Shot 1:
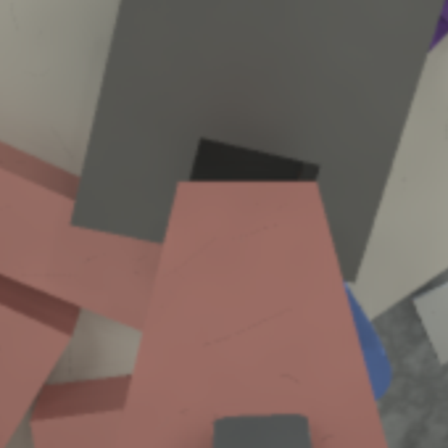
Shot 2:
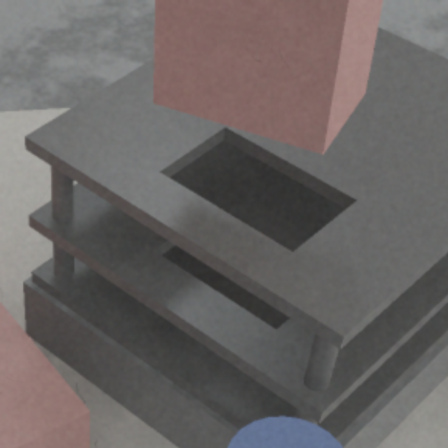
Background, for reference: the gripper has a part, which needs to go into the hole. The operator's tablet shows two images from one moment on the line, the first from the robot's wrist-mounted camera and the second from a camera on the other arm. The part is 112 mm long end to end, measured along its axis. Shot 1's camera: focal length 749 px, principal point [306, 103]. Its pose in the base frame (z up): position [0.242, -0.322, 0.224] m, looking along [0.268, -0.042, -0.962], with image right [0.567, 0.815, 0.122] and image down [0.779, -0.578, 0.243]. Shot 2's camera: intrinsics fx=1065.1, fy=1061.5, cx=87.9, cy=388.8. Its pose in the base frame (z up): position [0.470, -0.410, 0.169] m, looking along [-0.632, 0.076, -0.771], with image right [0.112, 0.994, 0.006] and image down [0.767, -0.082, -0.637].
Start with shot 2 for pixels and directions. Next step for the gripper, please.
Tilt the part's tail end 2.4° to the right, pivoting on its tip. Twist it 14.3° clockwise, as seen from its tail end. Move the part 2.3 mm to the right. Then push it straight in.
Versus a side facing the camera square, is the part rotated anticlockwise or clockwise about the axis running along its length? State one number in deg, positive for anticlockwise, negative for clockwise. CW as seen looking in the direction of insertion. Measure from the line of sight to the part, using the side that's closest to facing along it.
-20.5
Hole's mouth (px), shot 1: [251, 187]
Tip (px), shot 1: [247, 221]
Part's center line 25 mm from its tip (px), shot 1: [248, 267]
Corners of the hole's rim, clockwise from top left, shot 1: [200, 137], [320, 165], [300, 234], [181, 209]
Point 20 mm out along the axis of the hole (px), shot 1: [255, 215]
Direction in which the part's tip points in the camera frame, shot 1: [-0.08, -0.25, 0.97]
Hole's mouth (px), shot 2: [257, 185]
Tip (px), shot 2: [259, 98]
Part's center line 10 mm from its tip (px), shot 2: [264, 50]
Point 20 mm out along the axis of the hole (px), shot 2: [270, 102]
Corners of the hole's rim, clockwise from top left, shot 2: [159, 171], [225, 127], [357, 200], [292, 252]
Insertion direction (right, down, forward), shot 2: [-0.01, 0.64, 0.77]
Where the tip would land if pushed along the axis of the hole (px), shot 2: [245, 185]
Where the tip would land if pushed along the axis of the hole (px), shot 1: [244, 191]
